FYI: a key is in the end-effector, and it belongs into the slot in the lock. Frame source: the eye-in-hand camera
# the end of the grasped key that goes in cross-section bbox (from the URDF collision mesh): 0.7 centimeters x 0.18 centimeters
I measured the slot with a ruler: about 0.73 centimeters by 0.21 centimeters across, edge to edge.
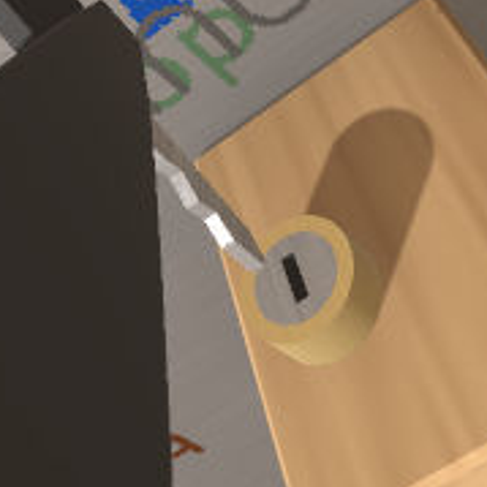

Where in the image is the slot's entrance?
(294, 277)
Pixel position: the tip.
(258, 265)
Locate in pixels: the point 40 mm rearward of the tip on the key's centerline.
(51, 25)
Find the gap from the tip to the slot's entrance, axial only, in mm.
10.0 mm
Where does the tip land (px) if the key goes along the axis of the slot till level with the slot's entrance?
(301, 296)
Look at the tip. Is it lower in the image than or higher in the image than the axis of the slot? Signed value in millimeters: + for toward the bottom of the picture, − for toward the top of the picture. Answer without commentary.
1.5
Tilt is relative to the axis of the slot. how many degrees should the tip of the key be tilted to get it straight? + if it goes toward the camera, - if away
-18°
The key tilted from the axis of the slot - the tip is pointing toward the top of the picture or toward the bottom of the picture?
Down
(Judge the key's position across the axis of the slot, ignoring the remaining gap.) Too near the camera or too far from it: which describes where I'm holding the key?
Too near the camera.
